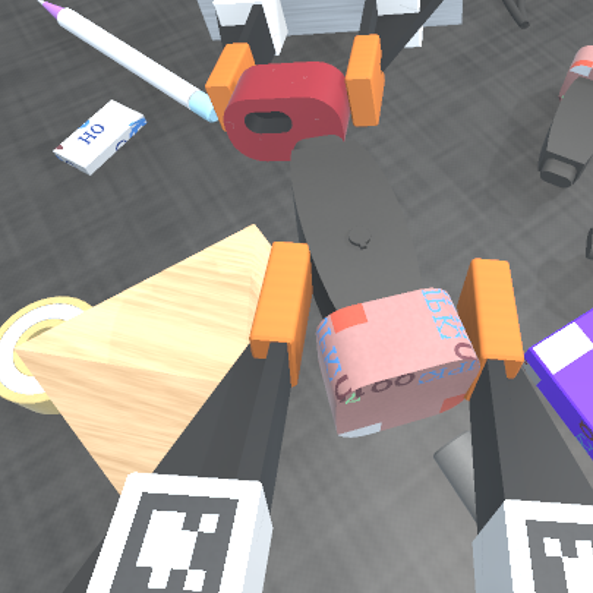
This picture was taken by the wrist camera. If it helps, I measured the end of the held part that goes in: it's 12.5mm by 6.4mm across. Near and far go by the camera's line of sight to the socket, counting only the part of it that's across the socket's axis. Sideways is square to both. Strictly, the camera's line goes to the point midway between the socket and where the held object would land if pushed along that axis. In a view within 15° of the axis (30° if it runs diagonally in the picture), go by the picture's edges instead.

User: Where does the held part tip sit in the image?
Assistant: [318, 146]
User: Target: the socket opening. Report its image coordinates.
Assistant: [268, 122]
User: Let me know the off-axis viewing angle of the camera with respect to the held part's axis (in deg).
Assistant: 42°
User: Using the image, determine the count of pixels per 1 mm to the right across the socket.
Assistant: 4.0
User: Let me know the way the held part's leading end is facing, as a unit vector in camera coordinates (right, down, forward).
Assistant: [-0.29, -0.77, 0.57]
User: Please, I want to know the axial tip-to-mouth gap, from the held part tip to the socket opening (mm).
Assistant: 11 mm
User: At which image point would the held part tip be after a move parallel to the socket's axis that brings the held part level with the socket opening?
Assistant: [325, 117]
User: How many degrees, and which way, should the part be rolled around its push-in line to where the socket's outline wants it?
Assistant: 9° counterclockwise.
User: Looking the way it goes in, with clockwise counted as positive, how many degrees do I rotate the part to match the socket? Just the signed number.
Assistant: -9
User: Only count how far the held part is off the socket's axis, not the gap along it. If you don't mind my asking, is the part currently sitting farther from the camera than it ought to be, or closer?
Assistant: closer
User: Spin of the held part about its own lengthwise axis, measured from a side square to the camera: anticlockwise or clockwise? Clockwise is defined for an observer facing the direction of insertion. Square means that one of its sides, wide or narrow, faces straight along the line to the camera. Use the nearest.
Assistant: Clockwise
